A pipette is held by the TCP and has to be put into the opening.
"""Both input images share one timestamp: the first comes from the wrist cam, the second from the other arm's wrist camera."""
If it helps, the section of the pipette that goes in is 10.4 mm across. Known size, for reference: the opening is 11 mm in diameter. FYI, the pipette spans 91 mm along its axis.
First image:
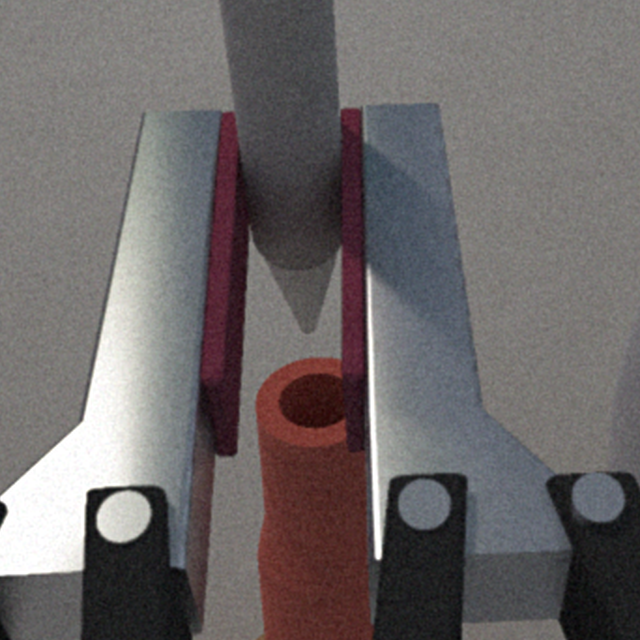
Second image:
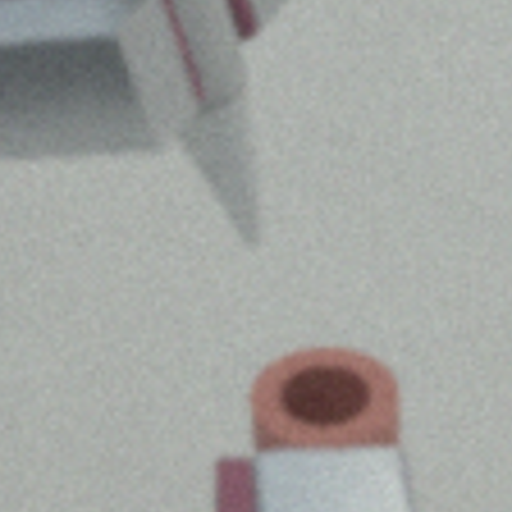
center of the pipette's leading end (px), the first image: (308, 327)
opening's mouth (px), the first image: (317, 400)
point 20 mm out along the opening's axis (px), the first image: (310, 292)
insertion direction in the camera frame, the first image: [0.00, 0.87, 0.49]
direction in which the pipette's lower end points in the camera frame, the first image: [-0.01, 0.71, 0.71]
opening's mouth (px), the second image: (324, 395)
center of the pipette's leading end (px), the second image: (255, 241)
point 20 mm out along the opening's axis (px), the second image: (319, 263)
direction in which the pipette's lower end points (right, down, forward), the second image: [0.29, 0.80, 0.52]
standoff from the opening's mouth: 20.8 mm
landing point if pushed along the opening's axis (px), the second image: (263, 378)
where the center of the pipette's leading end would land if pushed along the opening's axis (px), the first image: (315, 441)
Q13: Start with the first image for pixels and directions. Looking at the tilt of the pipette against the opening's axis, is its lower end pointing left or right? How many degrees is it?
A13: right, 1°
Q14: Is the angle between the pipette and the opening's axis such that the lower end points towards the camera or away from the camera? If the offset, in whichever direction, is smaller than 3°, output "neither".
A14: away
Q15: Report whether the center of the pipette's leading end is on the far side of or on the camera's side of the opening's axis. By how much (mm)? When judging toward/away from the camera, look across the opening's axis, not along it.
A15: camera's side, 8.0 mm
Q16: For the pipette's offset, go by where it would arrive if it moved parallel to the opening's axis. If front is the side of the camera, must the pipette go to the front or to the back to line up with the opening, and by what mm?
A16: To the back, 8.0 mm.
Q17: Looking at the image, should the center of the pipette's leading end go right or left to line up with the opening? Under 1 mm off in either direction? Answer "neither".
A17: neither
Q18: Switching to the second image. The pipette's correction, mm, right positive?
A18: 7.2 mm
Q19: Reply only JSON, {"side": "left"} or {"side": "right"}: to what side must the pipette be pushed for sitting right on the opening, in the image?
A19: {"side": "right"}
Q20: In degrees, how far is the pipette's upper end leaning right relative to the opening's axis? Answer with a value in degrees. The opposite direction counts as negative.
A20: -14
